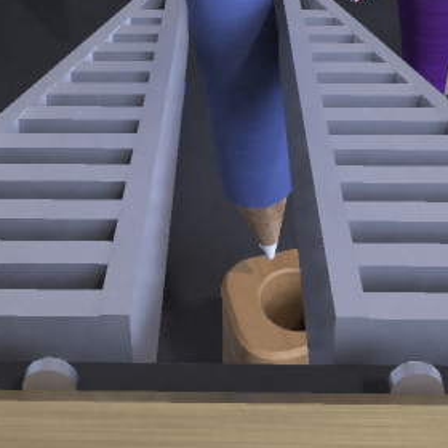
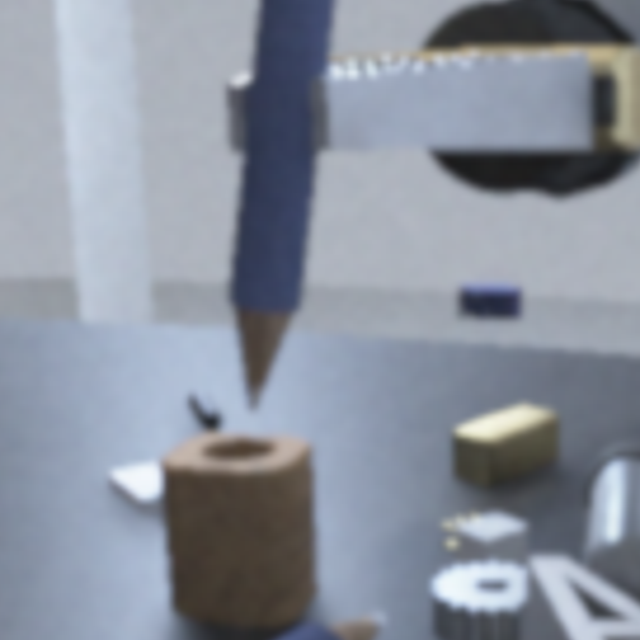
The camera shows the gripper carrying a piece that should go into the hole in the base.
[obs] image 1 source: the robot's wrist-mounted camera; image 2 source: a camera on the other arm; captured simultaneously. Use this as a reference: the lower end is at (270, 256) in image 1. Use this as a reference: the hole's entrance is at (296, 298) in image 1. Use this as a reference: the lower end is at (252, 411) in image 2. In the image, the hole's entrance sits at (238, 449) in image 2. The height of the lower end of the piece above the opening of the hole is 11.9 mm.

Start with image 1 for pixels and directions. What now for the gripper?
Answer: Swing the piece's top 6.8 deg right and 6.5 deg farther from the camera, pivoting on its lower end. Move the piece 7.2 mm right and 2.0 mm closer to the camera. Then slide it straight in.
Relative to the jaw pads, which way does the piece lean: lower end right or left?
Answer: right
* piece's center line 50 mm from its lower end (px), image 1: (247, 110)
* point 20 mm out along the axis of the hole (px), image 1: (298, 239)
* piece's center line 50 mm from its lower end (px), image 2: (273, 220)
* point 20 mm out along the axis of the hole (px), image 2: (234, 376)
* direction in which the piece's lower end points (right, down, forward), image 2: [-0.10, 0.95, 0.30]
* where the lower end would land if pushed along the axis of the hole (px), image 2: (254, 455)
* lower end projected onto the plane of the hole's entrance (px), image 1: (269, 290)
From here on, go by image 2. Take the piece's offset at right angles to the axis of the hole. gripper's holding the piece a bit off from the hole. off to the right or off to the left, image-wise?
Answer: to the right
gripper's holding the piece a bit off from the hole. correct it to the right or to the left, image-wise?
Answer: to the left
